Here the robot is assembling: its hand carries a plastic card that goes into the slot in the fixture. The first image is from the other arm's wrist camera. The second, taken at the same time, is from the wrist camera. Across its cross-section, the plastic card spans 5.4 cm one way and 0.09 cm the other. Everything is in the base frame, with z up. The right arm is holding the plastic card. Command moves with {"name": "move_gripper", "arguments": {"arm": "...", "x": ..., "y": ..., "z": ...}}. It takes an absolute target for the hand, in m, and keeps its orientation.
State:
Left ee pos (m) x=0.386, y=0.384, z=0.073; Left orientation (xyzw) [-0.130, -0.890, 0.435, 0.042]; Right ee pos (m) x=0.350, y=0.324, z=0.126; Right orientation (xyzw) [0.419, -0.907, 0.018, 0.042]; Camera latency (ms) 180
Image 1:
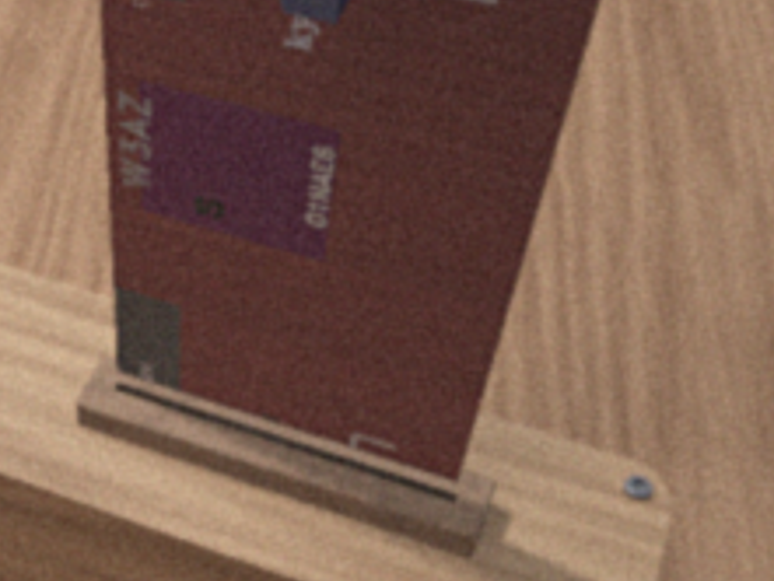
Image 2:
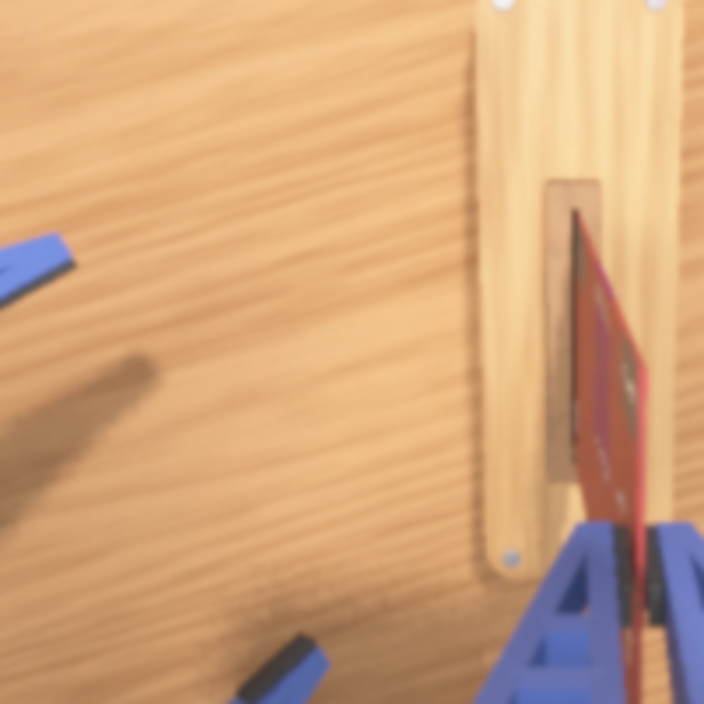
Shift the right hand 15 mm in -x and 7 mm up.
{"name": "move_gripper", "arguments": {"arm": "right", "x": 0.335, "y": 0.324, "z": 0.133}}
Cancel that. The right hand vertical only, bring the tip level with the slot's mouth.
{"name": "move_gripper", "arguments": {"arm": "right", "x": 0.350, "y": 0.324, "z": 0.122}}
